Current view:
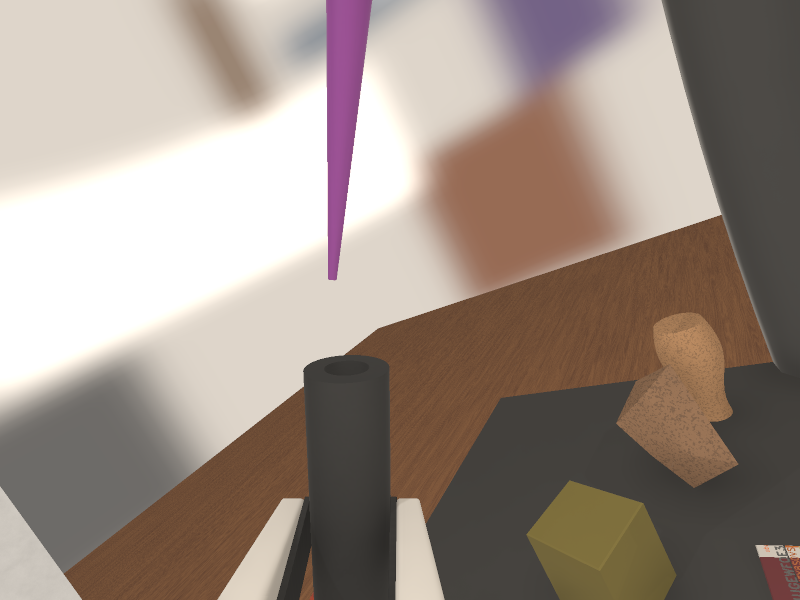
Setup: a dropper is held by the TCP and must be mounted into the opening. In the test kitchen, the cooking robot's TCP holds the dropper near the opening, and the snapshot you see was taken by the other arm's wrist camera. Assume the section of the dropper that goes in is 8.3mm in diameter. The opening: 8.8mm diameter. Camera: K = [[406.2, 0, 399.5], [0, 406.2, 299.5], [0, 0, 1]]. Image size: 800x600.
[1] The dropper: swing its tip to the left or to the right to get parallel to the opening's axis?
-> right

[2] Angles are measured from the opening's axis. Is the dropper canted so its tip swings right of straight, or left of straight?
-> Left

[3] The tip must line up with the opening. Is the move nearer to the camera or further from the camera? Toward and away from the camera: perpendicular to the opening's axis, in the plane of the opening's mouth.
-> nearer

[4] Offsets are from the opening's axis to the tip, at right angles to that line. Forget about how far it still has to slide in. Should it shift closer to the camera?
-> Yes
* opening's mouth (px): x=346, y=367
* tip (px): x=332, y=279
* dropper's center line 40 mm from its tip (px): x=345, y=56
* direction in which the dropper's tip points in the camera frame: [-0.09, 0.98, 0.16]
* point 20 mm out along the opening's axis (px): x=344, y=264
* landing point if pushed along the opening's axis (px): x=335, y=363
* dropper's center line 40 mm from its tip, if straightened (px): x=324, y=54
